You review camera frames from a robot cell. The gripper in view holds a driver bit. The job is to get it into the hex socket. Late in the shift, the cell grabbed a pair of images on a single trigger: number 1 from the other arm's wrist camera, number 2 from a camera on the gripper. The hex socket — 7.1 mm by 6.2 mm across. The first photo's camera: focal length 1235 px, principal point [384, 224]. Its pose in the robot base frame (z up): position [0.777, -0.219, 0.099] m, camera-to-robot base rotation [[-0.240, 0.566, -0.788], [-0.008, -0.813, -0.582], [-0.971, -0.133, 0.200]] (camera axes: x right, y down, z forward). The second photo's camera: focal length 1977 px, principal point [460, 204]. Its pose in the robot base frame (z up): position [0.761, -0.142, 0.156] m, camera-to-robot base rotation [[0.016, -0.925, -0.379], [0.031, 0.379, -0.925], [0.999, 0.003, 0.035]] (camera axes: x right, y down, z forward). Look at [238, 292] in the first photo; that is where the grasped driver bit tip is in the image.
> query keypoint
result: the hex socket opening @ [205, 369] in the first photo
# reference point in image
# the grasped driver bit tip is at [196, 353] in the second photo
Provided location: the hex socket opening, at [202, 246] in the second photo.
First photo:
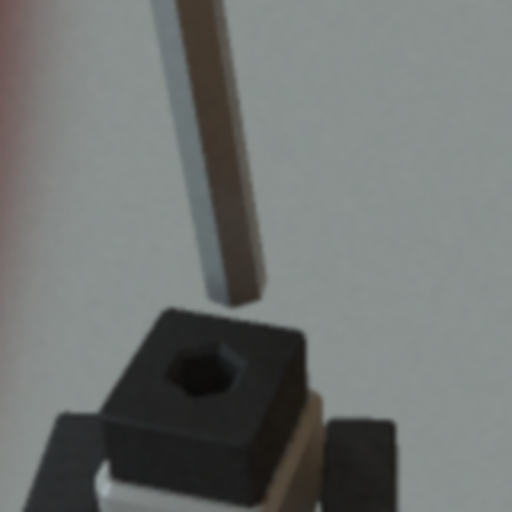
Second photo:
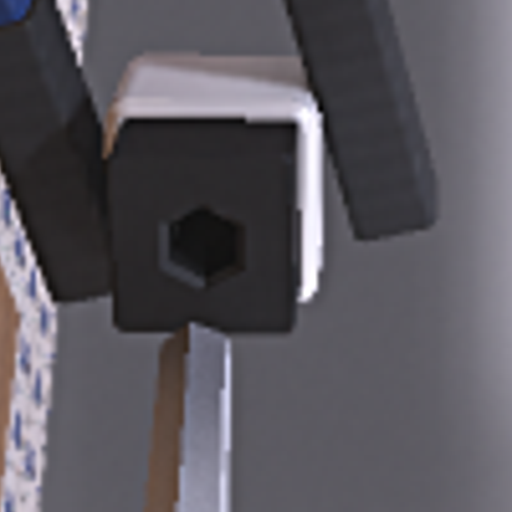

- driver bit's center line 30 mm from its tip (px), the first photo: [193, 36]
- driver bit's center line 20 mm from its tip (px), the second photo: [189, 466]
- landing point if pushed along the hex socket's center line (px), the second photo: [199, 338]
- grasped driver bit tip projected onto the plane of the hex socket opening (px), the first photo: [240, 315]

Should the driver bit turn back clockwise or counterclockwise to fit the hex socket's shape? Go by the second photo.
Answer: clockwise

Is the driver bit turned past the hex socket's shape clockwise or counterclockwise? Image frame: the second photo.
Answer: counterclockwise

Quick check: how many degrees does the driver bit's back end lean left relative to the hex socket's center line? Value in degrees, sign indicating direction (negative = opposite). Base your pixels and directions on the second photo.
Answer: -4

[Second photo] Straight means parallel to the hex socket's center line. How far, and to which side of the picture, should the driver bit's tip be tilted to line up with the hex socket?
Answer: 4° to the right

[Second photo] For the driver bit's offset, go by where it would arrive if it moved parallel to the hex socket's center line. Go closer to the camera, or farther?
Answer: Closer.

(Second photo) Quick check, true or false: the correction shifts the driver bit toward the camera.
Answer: True

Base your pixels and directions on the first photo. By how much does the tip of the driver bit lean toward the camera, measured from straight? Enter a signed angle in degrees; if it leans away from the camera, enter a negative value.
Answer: 2°

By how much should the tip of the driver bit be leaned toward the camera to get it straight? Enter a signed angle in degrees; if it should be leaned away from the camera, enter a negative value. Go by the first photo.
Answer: -2°
